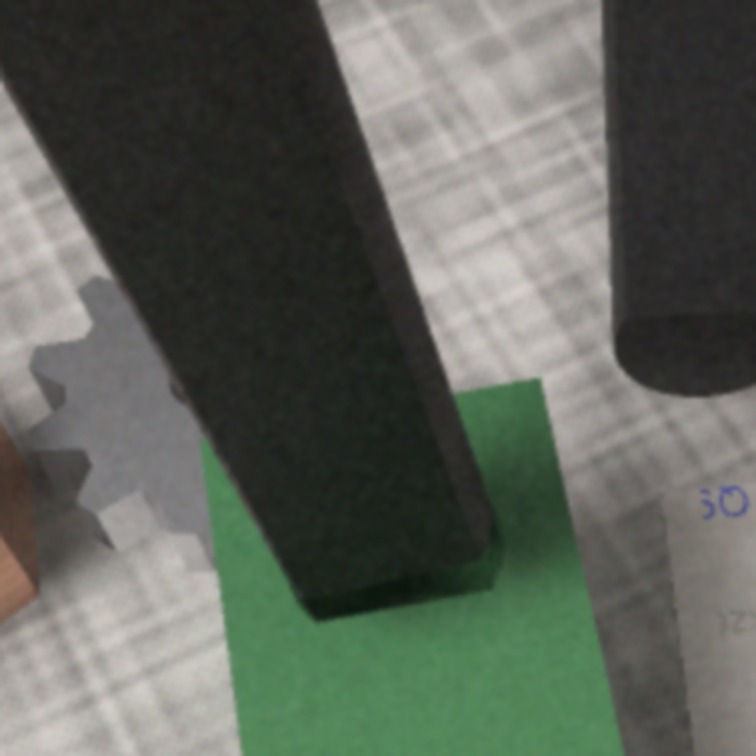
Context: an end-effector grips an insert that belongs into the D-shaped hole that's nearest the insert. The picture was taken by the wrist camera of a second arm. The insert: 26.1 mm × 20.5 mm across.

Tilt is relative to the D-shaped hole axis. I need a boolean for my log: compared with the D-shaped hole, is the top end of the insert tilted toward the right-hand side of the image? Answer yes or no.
no
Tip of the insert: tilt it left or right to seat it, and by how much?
Left by 4°
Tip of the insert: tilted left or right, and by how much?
Right by 4°
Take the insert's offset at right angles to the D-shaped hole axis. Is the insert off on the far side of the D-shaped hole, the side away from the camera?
No
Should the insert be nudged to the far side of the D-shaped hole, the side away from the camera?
Yes
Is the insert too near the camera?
Yes
